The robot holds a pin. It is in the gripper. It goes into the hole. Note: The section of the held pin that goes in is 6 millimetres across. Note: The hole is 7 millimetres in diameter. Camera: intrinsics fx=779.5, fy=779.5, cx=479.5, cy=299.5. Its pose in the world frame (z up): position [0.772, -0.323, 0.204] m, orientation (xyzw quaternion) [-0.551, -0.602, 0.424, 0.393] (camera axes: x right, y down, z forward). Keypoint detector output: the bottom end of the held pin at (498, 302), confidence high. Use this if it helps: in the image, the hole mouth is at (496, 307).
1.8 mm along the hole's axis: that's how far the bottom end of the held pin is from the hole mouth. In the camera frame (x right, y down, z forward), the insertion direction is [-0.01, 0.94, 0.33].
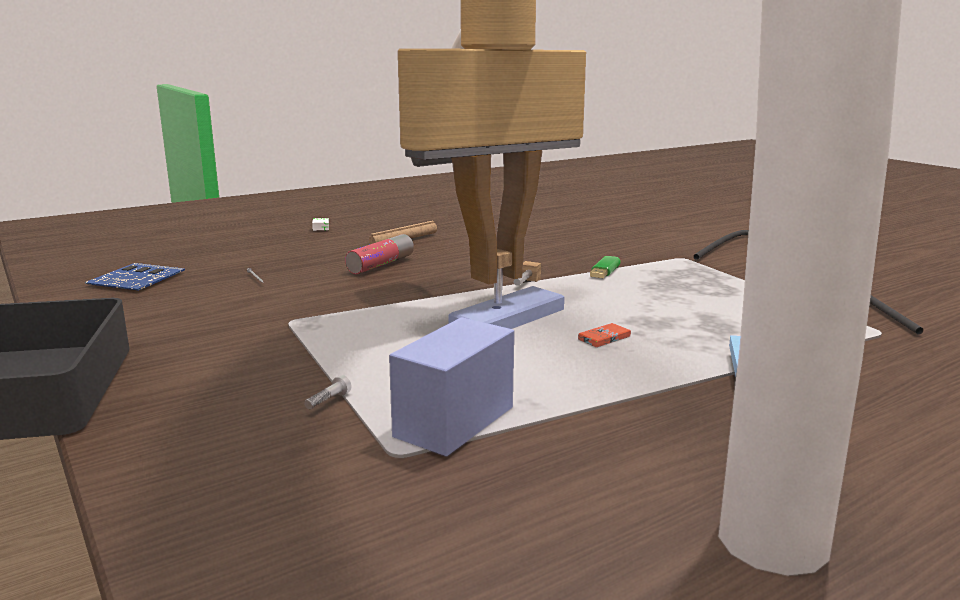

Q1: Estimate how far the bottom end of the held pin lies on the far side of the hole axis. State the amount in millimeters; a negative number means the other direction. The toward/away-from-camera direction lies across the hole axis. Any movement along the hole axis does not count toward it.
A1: 6.2
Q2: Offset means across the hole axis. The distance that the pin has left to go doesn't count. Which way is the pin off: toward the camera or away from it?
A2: Away from the camera, 6.2 mm.
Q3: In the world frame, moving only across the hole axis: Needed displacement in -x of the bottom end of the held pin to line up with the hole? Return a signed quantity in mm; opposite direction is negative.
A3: -6.3
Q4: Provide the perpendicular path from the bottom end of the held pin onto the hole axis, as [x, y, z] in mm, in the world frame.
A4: [6.3, -0.5, 0.0]
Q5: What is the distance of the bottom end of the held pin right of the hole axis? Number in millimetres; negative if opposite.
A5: 0.8
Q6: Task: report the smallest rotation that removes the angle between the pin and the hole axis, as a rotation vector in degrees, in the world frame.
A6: [-1, 2, 0]
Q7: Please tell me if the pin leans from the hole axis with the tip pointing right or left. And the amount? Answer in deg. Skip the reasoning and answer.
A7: 0 degrees
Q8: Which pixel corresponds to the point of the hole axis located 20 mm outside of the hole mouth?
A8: (497, 281)
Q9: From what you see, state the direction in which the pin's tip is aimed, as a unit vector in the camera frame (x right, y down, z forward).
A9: [0.00, 0.96, 0.29]
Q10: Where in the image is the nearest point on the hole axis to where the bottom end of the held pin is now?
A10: (496, 305)
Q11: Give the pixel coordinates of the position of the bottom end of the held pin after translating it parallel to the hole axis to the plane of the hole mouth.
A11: (497, 304)
